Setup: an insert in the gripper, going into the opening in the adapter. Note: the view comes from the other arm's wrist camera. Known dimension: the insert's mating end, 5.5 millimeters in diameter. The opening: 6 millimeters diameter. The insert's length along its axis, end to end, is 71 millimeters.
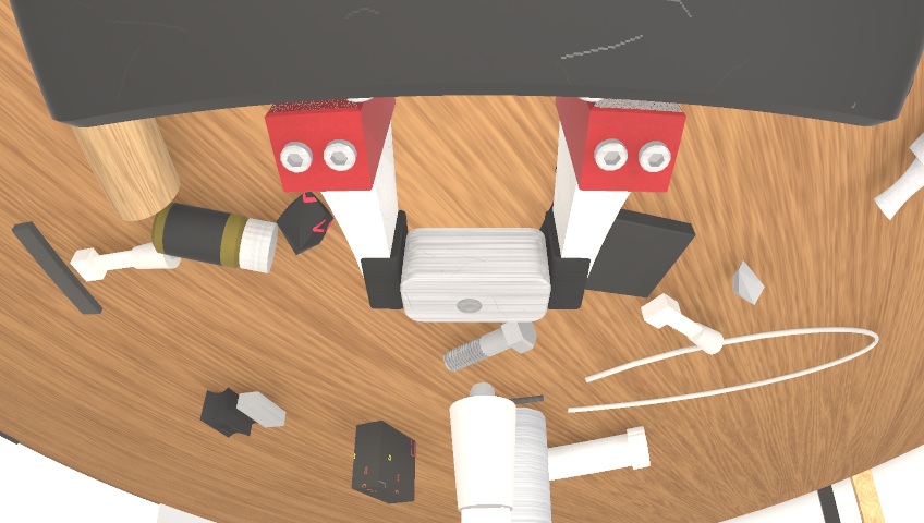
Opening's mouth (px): (469, 306)
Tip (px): (482, 386)
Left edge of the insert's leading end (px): (472, 386)
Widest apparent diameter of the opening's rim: 25 px
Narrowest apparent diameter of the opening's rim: 15 px
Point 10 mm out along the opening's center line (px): (468, 342)
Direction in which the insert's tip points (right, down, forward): [-0.01, -0.77, 0.64]
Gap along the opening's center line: 1.86 cm
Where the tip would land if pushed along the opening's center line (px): (481, 318)
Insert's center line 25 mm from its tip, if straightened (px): (482, 494)
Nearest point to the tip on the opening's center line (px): (468, 376)
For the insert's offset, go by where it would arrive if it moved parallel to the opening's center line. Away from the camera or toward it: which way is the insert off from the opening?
away
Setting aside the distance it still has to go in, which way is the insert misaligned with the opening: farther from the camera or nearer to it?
Farther
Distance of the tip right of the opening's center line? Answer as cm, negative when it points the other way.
0.30
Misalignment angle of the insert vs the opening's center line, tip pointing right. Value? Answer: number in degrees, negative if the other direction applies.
-1
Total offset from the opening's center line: 0.60 cm
